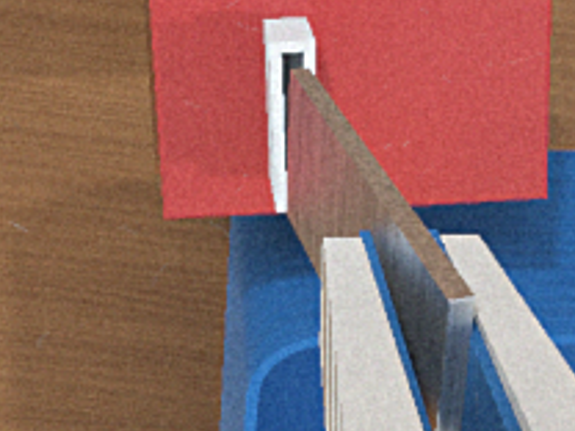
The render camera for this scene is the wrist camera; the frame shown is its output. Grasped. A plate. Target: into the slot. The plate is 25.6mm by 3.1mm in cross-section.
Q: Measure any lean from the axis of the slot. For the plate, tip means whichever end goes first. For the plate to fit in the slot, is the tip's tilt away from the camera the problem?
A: No
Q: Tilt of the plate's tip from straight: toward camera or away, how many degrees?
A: Toward, 8°
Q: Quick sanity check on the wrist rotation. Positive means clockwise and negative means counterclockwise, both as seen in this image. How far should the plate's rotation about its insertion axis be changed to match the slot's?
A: -2°
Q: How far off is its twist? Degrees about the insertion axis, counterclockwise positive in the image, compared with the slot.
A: -2
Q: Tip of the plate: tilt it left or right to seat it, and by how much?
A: Right by 10°
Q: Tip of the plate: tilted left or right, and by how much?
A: Left by 10°
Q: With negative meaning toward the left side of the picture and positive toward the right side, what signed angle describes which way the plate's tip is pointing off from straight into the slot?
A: -10°
